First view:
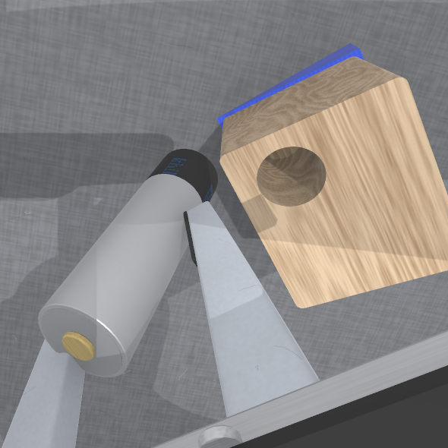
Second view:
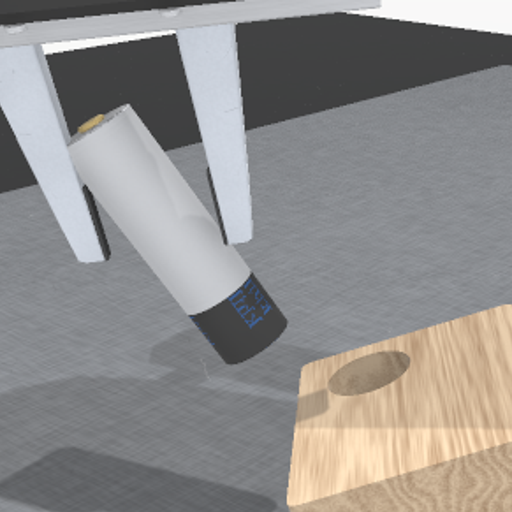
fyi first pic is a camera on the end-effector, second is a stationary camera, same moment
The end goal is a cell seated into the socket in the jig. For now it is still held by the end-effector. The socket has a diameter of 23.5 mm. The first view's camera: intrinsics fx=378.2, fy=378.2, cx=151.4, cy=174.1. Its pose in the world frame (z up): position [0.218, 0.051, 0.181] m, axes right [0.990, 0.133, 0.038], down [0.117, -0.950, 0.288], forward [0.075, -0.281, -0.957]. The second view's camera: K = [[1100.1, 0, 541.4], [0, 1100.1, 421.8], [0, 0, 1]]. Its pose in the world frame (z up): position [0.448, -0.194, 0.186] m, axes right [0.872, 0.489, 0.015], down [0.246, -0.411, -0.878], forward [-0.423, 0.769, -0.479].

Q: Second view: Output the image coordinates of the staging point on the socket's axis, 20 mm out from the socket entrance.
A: (344,307)
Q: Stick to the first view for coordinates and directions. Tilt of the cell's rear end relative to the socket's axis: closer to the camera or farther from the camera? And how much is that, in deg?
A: Farther, 5°
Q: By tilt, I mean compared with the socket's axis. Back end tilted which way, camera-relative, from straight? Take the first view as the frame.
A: Away from the camera.
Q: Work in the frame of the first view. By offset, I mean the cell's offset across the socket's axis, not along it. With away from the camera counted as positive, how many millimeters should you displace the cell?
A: 6.6 mm
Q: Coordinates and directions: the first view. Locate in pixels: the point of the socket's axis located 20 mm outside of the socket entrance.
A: (299,204)
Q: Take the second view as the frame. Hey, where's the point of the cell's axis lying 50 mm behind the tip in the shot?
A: (143,192)
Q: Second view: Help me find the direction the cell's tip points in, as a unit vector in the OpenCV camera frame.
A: [0.47, 0.74, 0.48]
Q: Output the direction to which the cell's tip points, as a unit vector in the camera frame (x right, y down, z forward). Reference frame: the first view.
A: [0.39, -0.48, 0.78]
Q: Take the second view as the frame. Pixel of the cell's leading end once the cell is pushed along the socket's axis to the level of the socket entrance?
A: (270,372)
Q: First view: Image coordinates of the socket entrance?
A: (290,177)
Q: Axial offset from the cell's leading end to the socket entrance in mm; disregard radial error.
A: 9.9 mm
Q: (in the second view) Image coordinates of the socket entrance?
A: (369,372)
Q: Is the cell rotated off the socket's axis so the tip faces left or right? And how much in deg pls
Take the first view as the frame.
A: Right, 13°
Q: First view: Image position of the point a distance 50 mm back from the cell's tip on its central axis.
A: (124,275)
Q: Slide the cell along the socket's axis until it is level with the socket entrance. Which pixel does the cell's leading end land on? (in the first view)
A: (191,164)
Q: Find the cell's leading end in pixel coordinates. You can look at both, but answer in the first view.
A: (188,175)
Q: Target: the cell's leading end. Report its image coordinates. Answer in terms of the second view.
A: (256,341)
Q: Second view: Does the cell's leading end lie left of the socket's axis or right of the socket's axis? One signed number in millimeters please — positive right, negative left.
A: -25.2
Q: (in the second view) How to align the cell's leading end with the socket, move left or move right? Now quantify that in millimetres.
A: Right, 25.2 mm
